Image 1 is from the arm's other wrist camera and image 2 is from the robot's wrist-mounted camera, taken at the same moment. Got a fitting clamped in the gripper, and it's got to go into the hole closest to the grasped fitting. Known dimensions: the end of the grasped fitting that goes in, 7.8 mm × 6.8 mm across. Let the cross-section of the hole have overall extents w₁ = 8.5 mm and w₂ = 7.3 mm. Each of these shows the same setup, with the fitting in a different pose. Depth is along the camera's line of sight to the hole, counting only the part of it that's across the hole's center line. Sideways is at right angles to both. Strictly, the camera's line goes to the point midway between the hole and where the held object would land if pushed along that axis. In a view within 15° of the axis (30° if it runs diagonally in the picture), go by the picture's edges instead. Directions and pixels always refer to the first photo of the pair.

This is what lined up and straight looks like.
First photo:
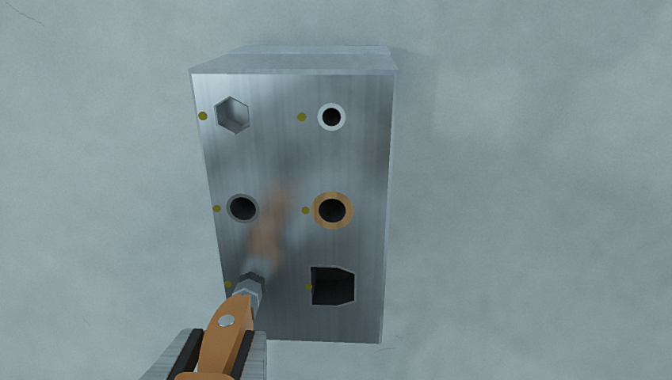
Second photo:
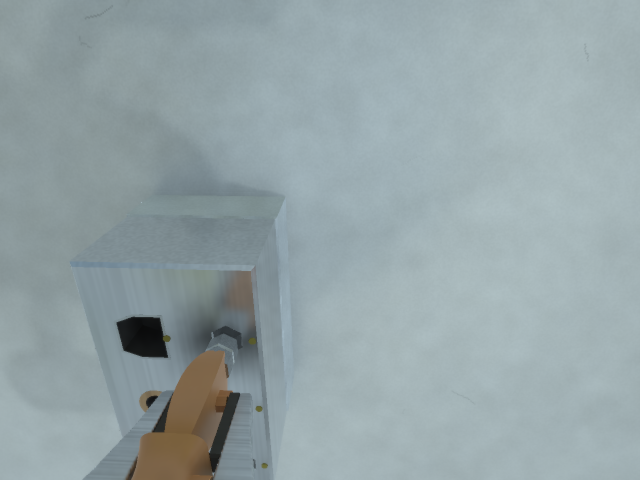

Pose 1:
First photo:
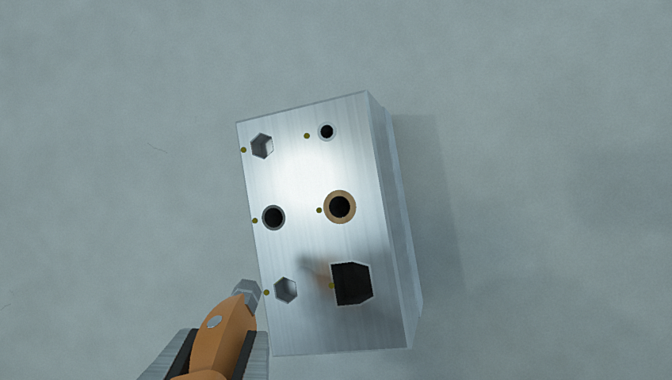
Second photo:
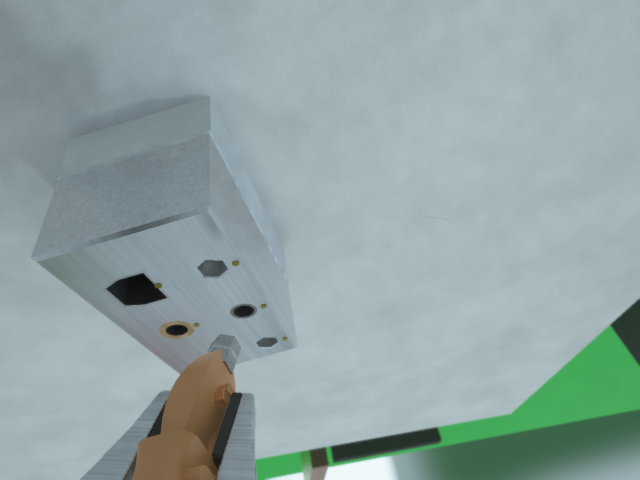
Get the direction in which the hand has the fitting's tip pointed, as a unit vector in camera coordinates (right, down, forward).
[0.05, -0.43, 0.90]

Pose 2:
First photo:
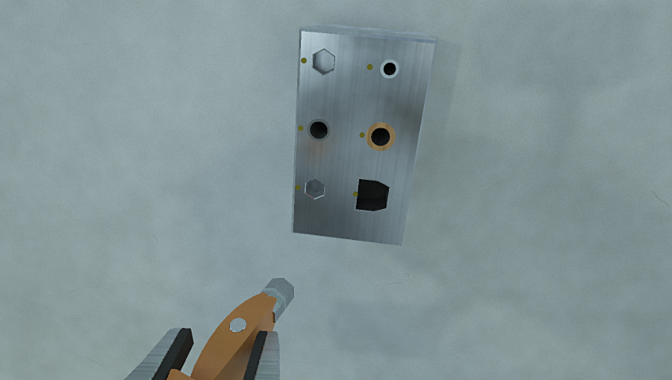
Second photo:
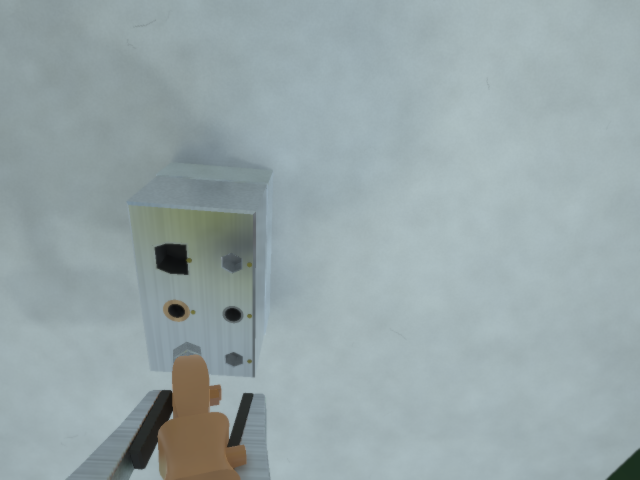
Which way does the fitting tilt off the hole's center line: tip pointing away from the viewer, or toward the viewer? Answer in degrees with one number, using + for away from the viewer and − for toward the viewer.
-15
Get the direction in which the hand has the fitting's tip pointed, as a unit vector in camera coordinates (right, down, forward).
[0.43, -0.49, 0.75]
